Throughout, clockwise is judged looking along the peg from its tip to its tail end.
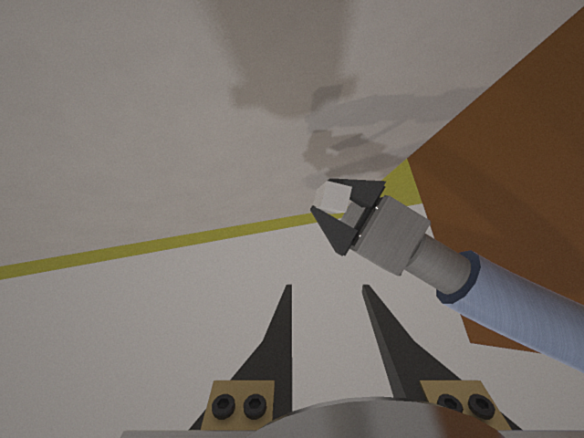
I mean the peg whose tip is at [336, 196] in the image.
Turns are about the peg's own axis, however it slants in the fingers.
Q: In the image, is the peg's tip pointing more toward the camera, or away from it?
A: Toward

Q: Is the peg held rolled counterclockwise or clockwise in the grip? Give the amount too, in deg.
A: 17.3° counterclockwise

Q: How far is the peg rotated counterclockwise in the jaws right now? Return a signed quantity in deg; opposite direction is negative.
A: 17.3
